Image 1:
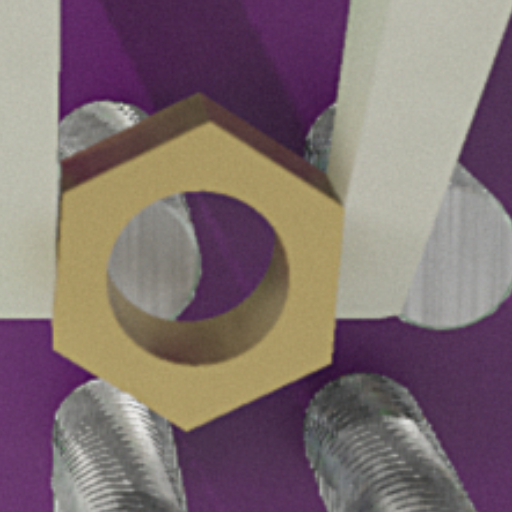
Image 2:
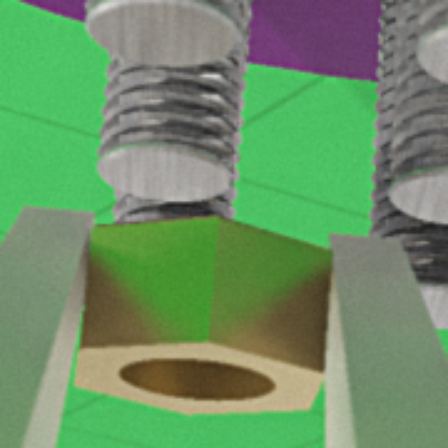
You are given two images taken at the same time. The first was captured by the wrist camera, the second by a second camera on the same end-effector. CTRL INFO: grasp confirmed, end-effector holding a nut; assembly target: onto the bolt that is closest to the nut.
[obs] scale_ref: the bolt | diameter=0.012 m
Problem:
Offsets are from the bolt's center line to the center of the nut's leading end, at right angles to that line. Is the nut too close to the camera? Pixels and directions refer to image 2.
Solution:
Yes.

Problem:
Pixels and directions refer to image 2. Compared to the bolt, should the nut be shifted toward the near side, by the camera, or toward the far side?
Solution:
Toward the far side, 4.0 mm.

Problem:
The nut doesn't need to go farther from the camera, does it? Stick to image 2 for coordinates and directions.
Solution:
Yes, it does.

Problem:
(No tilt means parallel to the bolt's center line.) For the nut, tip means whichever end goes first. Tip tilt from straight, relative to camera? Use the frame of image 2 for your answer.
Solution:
3° toward the camera.

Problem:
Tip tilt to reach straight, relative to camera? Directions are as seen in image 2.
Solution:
3° away from the camera.

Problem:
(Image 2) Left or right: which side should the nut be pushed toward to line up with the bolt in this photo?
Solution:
left
